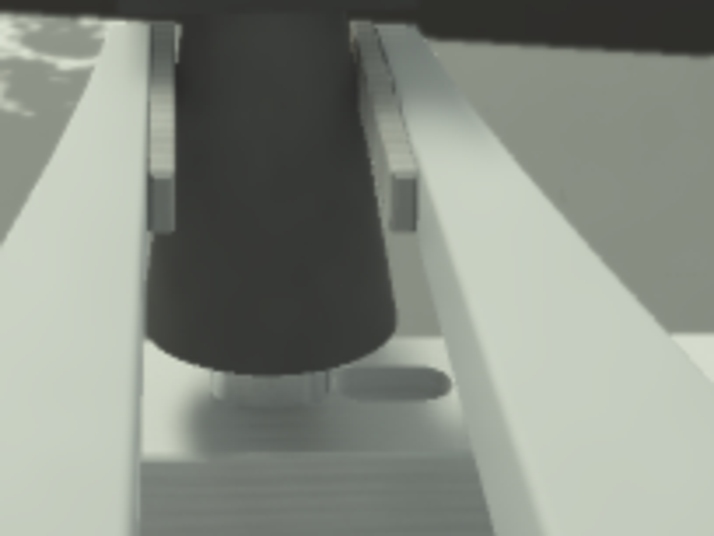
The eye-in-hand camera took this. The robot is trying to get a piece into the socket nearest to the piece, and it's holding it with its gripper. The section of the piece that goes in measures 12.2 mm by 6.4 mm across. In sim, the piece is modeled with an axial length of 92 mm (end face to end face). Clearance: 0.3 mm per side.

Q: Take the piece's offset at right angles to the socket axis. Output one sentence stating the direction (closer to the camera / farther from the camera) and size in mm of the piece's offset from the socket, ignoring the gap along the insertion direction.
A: The piece is 6 mm closer to the camera.
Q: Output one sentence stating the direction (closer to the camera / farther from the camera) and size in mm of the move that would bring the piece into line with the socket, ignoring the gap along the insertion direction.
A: Move it 6 mm farther from the camera.
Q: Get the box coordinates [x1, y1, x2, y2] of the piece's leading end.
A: [214, 377, 326, 408]
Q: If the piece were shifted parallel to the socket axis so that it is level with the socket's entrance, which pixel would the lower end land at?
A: (270, 407)
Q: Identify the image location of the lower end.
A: (270, 392)
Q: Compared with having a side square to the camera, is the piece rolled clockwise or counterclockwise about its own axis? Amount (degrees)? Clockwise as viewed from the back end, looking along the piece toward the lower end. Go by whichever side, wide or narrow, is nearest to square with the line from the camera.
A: counterclockwise, 3°
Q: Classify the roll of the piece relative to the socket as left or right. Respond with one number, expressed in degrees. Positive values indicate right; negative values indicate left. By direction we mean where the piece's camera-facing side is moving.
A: 0
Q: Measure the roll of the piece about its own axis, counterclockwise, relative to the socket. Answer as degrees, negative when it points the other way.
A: 0
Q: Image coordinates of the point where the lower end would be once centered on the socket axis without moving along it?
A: (392, 368)
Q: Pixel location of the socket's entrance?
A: (392, 382)
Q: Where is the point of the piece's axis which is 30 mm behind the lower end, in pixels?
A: (265, 111)
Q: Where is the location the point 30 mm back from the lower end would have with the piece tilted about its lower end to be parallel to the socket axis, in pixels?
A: (270, 116)
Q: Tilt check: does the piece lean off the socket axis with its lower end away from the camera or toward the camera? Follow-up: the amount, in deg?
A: toward, 2°
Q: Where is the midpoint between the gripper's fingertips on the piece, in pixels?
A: (262, 45)
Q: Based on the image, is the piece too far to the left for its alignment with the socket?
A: Yes
